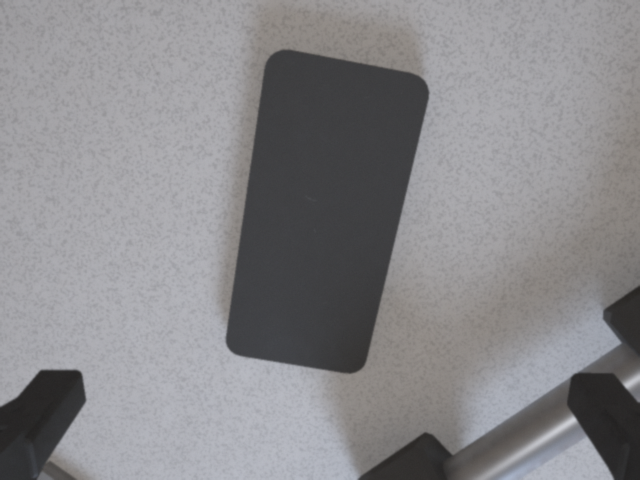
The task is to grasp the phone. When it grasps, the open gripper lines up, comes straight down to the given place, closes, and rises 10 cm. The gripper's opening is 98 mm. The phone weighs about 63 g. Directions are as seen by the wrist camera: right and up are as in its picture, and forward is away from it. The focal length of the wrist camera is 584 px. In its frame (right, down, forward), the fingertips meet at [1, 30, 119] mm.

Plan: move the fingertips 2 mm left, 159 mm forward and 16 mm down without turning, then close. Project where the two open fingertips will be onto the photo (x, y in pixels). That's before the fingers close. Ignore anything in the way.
[214, 335] and [420, 336]

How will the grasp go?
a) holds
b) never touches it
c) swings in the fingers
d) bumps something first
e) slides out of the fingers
a
